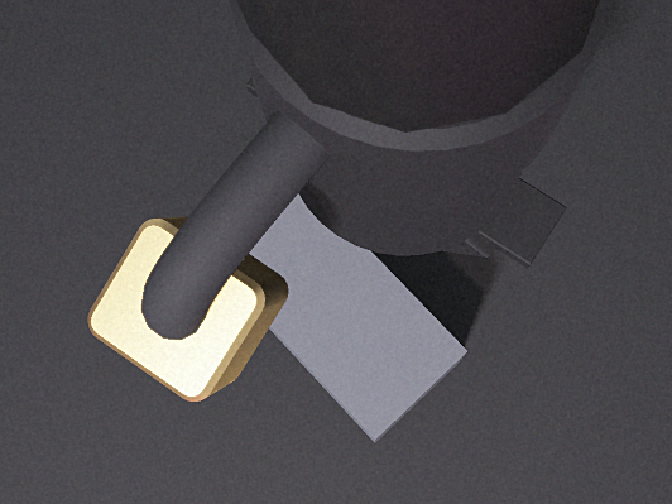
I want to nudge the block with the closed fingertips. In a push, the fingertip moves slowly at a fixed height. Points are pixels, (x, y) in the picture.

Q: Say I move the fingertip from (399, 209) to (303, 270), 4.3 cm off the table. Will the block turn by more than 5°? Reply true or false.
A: true
